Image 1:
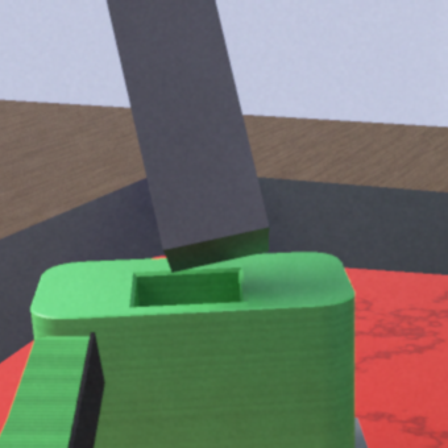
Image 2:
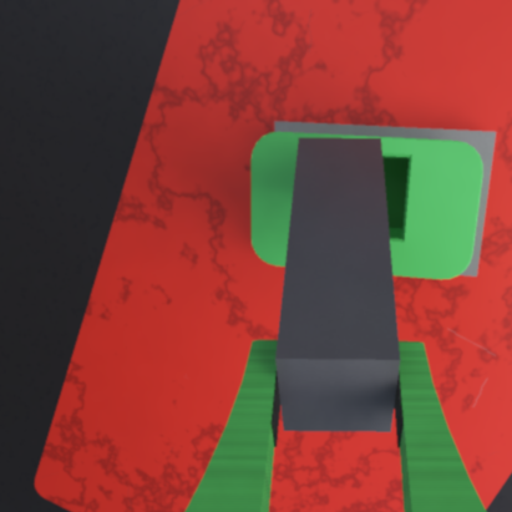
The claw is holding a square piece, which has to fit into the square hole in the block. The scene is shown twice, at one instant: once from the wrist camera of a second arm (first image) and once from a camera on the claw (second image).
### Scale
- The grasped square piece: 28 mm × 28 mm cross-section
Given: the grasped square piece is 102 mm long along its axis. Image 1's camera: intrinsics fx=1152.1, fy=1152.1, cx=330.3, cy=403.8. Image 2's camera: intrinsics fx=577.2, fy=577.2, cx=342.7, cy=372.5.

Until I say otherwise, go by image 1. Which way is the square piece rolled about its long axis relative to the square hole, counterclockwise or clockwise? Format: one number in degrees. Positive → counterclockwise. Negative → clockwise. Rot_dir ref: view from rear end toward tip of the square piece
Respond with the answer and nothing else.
0
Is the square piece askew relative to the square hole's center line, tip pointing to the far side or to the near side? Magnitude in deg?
30 degrees to the near side
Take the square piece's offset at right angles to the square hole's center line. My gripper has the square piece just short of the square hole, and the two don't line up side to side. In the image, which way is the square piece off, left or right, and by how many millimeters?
Right, 8.8 mm
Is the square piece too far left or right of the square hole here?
right
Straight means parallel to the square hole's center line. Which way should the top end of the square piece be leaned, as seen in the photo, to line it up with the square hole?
Right
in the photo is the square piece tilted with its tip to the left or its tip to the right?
right
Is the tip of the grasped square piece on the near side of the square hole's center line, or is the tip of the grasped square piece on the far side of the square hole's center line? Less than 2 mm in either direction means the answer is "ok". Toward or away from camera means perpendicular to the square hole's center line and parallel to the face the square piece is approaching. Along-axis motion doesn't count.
Near side
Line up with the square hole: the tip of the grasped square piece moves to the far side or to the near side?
Far side
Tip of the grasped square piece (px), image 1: (218, 250)
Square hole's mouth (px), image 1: (188, 286)
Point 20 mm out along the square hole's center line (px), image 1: (183, 216)
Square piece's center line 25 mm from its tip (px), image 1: (198, 163)
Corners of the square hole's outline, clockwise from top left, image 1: (136, 273), (238, 268), (244, 300), (133, 306)
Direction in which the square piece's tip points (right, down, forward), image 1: [0.23, 0.97, -0.08]
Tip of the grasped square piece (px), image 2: (339, 175)
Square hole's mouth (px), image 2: (366, 196)
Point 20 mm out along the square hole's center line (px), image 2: (359, 198)
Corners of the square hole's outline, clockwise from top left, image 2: (329, 152), (409, 157), (401, 239), (326, 233)
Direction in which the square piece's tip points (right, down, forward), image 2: [0.00, -0.76, 0.66]
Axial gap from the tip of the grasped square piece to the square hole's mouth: 12.0 mm
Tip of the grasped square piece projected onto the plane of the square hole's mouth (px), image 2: (344, 175)
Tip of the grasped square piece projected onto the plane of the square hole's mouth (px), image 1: (220, 293)
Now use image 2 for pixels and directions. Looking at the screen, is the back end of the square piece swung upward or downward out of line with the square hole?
downward
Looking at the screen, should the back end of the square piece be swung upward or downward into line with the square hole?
upward
